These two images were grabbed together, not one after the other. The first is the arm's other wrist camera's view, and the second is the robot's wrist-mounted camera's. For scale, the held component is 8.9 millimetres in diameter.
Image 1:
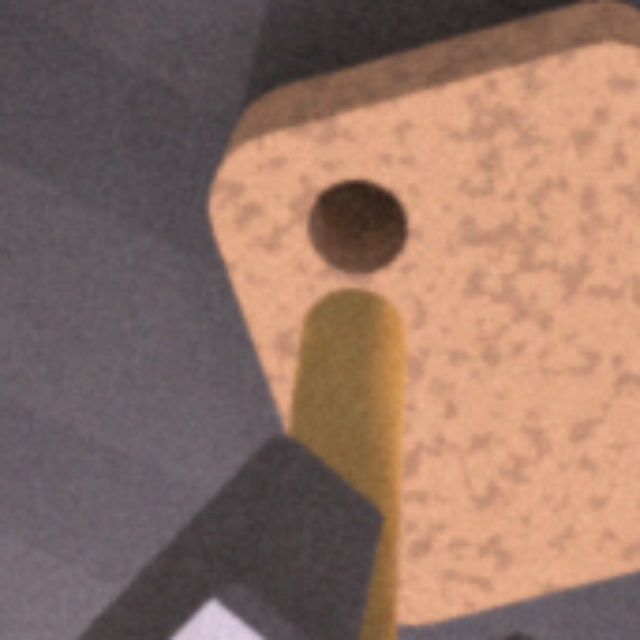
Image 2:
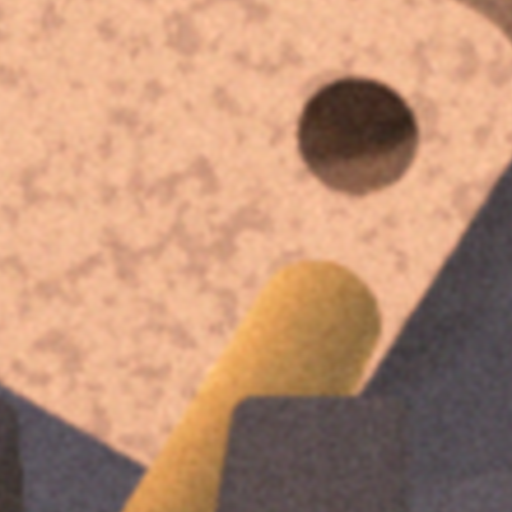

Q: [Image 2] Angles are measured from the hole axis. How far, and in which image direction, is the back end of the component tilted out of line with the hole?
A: 4.6° to the left
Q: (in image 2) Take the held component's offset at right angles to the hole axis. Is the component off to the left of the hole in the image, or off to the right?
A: It's off to the right.
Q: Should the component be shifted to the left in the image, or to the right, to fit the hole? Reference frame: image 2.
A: It should be shifted to the left.
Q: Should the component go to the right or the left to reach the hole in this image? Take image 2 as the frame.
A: The left
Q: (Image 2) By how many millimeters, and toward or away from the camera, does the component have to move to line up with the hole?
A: 3.0 mm toward the camera.
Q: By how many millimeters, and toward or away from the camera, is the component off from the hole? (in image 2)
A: 3.0 mm away from the camera.
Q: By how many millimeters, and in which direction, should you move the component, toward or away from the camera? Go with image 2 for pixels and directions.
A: 3.0 mm toward the camera
